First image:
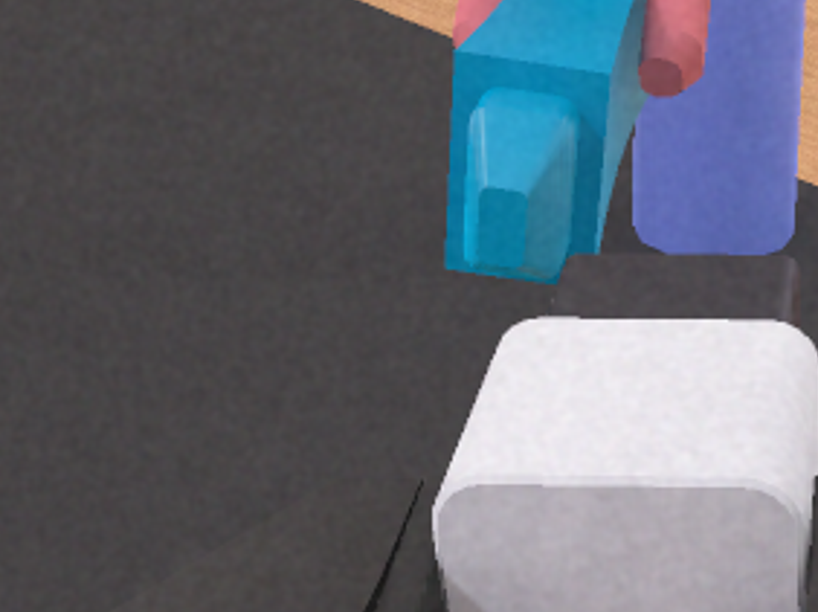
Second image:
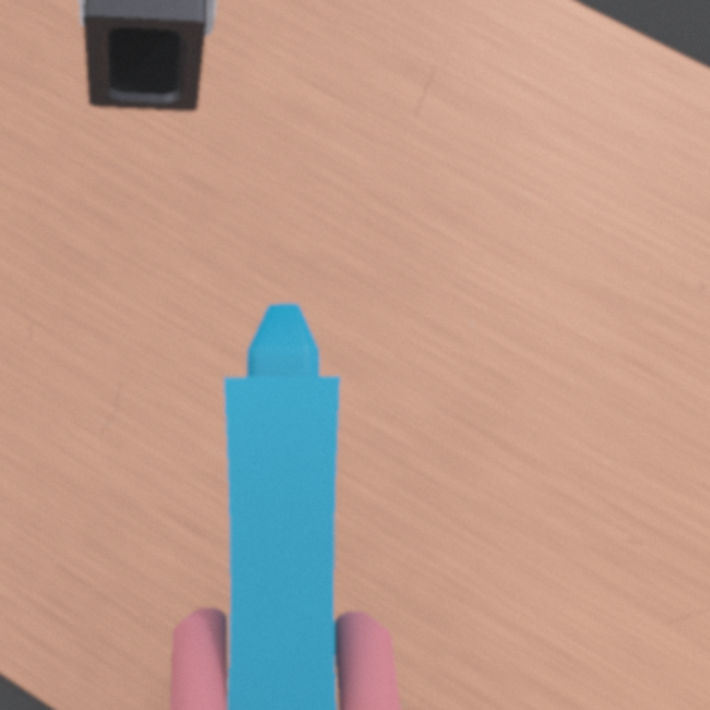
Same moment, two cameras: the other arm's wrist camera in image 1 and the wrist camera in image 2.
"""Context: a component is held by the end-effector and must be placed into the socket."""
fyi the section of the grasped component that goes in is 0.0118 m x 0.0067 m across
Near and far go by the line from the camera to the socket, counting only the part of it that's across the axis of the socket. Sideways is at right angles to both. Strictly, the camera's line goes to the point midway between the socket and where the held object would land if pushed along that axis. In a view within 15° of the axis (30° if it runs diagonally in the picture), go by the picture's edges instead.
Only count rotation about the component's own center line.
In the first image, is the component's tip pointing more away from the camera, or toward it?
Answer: toward
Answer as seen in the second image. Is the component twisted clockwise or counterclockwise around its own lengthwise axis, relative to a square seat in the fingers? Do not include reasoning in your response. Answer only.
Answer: counterclockwise
